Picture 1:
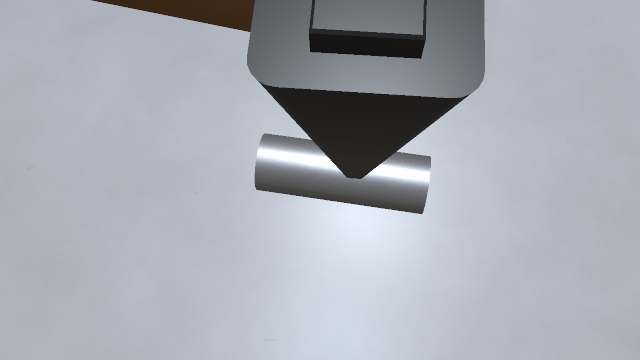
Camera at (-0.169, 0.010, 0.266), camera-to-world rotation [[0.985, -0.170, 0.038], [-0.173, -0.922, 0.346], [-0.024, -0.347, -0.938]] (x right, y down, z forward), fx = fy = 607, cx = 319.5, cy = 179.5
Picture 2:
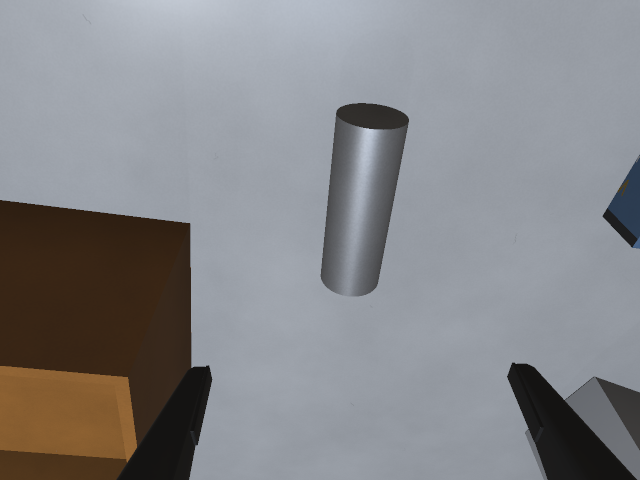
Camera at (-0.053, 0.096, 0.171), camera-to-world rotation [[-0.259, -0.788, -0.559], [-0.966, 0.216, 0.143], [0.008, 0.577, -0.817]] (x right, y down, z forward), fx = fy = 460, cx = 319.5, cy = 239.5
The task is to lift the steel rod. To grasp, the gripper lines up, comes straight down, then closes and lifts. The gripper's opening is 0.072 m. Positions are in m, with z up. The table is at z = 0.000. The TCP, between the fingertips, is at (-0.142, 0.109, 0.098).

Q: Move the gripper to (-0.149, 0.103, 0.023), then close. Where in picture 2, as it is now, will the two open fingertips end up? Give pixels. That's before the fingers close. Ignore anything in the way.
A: (269, 220) and (458, 218)

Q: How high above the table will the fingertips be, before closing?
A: 0.023 m

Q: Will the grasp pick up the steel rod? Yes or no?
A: No
